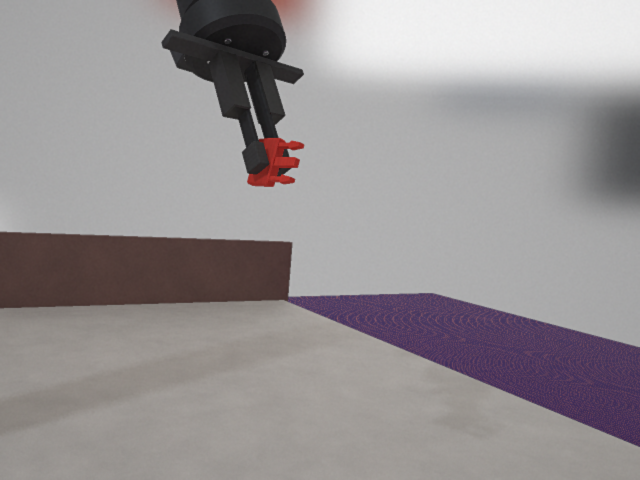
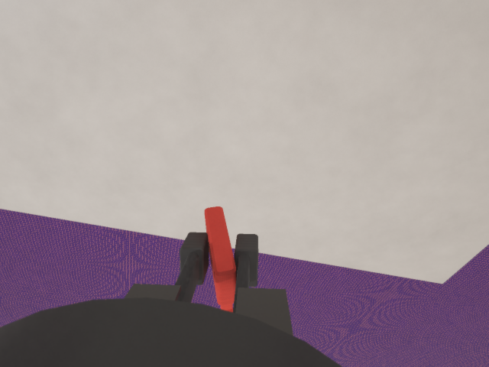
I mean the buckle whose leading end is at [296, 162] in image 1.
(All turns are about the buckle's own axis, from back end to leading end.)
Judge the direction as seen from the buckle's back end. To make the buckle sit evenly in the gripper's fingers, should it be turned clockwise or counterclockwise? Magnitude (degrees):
Clockwise, 14 deg

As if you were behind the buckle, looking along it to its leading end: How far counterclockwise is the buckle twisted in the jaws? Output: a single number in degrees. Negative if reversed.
14
